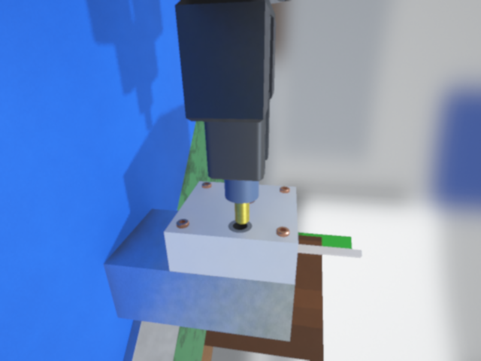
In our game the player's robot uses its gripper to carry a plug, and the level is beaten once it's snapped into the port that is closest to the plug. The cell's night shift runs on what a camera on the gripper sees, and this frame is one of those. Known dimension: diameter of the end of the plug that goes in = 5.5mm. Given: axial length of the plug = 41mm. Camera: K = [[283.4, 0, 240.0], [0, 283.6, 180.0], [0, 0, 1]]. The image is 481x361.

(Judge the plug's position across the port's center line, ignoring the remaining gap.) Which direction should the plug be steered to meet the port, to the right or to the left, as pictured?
It should be steered to the left.
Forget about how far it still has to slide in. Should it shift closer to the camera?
No
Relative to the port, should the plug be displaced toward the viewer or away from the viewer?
Away from the viewer
